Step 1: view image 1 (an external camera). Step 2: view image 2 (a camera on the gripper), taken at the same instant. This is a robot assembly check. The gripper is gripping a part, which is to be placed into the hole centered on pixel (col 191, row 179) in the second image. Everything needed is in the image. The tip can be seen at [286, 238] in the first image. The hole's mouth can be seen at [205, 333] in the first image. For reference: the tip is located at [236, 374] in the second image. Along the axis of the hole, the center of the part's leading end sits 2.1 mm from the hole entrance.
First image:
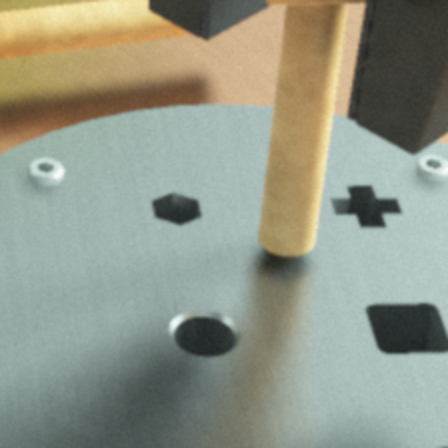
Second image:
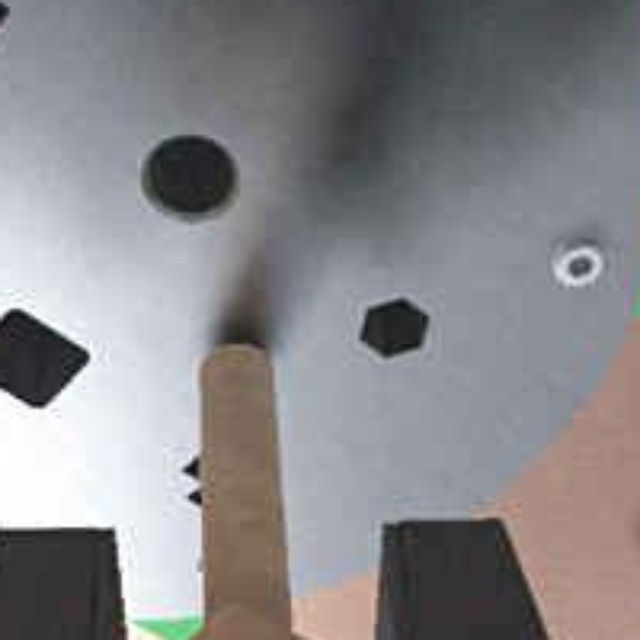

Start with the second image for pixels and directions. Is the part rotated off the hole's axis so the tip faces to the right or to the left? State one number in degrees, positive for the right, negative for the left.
-1
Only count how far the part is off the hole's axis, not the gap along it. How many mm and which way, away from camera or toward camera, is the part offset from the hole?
20.8 mm away from the camera.
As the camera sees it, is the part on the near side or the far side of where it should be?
the far side
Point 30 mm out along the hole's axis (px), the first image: [229, 143]
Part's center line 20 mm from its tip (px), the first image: [302, 116]
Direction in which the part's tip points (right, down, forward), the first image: [-0.09, 0.84, 0.54]
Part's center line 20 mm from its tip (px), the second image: [242, 510]
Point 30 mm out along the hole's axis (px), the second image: [185, 386]
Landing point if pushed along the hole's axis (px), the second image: [236, 361]
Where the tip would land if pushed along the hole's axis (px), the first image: [284, 250]
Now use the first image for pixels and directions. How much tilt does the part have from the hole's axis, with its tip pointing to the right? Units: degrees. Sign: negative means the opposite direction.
1
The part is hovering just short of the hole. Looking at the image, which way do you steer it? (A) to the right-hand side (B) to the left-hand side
B
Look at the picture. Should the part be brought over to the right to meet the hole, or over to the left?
left
